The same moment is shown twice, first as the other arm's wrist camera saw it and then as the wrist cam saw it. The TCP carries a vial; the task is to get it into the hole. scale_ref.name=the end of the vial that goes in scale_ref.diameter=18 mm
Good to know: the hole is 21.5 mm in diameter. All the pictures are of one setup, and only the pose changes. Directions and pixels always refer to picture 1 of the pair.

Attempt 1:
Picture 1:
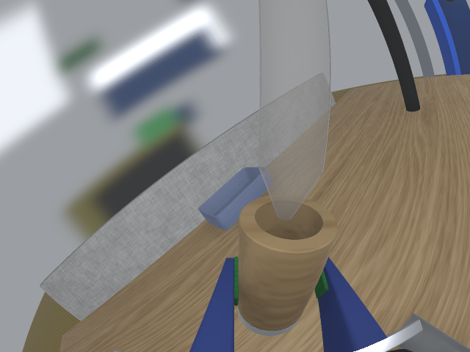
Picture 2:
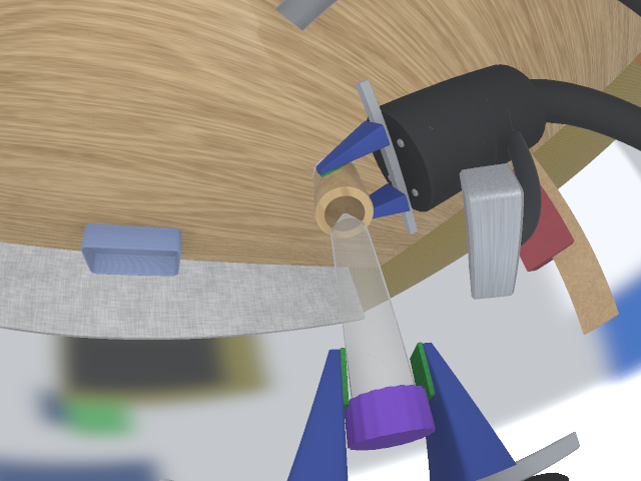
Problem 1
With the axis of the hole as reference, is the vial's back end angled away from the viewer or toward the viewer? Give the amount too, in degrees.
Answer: 0.0°
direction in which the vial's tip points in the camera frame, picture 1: [0.00, 0.93, 0.37]

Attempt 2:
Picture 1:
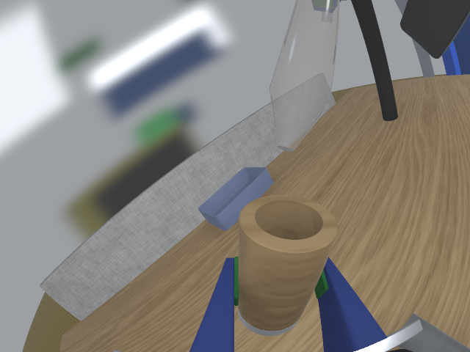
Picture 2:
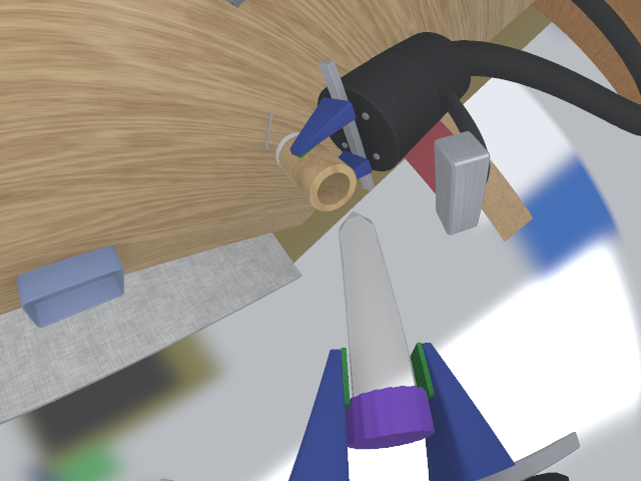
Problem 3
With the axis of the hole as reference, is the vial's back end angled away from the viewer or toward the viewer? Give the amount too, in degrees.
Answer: 26.6° away
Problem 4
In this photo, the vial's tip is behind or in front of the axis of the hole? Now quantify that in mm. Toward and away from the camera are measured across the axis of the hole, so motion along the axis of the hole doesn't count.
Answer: 0.4 mm behind
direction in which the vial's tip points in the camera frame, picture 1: [-0.31, 0.95, -0.01]

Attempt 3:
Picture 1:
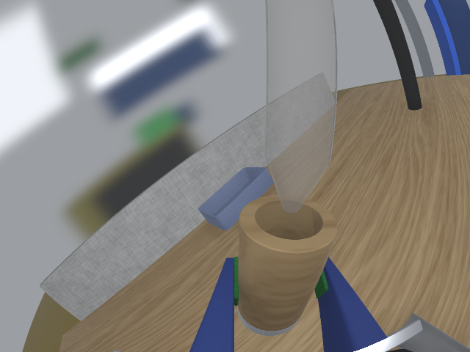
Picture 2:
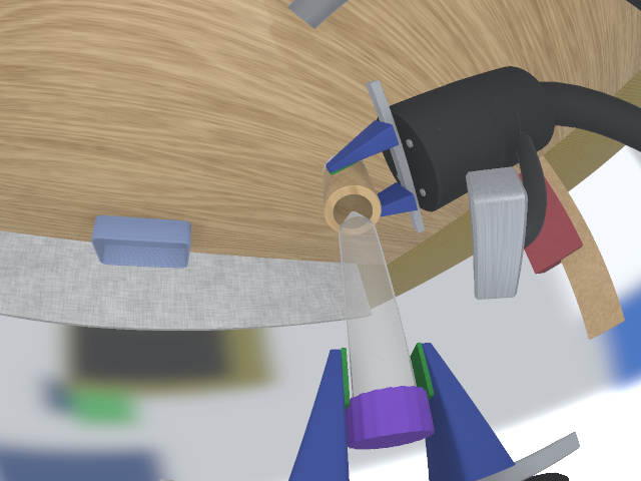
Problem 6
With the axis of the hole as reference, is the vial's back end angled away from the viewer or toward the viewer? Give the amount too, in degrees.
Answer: 0.0°
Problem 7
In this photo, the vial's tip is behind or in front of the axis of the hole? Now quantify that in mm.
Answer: 0.0 mm
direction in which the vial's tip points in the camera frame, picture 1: [0.00, 0.93, 0.37]
